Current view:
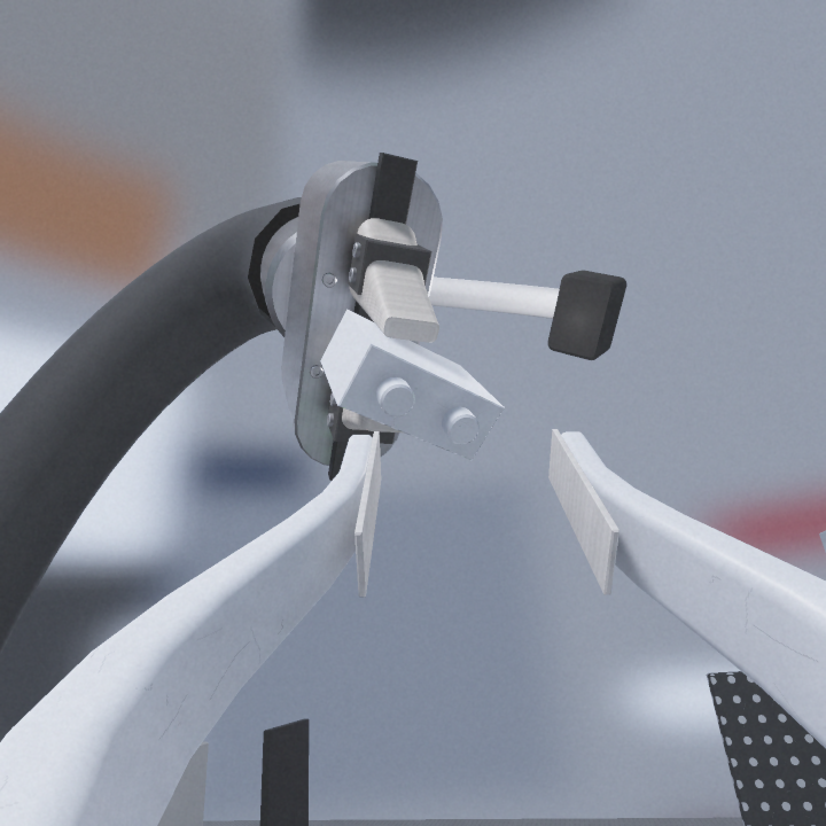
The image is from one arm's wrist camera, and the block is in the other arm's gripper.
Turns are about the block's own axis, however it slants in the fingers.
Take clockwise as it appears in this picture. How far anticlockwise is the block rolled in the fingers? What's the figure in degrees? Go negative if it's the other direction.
-18.6
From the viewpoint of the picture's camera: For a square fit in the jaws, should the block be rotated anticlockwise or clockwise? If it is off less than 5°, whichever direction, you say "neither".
Anticlockwise
